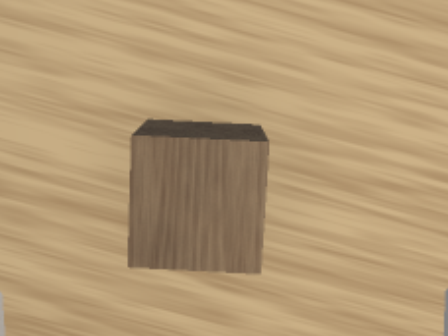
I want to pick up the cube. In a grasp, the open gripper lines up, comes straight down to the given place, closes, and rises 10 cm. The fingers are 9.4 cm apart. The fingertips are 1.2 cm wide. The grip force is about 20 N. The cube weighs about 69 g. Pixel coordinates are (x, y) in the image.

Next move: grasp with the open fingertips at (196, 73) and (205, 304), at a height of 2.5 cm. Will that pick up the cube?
Yes.
